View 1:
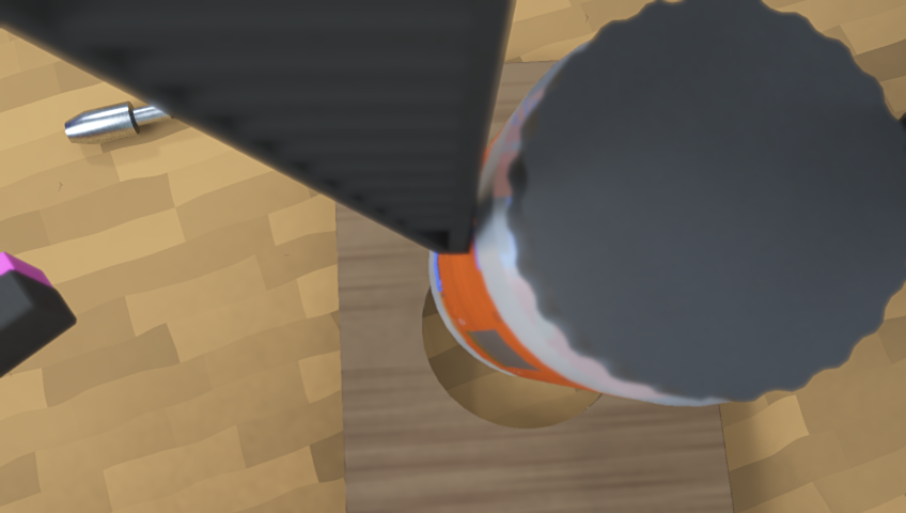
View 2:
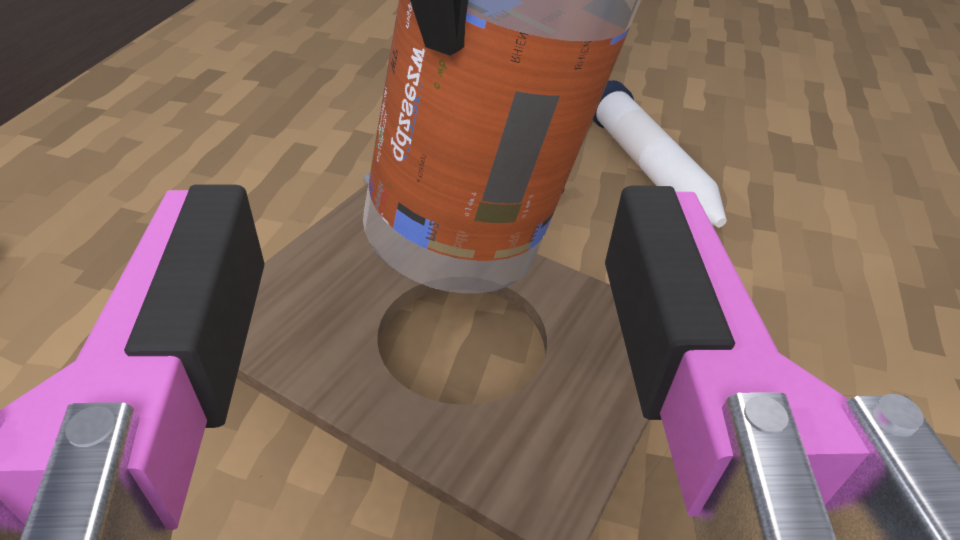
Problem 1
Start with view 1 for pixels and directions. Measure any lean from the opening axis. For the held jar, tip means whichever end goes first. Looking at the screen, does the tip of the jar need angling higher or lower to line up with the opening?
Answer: Lower
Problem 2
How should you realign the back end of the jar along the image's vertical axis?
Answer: Tilt it up
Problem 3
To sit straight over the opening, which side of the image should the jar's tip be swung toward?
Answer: Right
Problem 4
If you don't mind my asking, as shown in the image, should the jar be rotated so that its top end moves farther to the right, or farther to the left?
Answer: Its top end should move 6° farther to the left.
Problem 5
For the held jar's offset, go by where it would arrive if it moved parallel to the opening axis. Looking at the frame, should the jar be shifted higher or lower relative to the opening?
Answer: Lower
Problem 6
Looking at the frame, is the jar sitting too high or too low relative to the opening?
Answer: Too high
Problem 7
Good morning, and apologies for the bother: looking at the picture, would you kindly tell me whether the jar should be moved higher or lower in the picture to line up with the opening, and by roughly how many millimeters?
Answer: Lower, by 6.6 mm
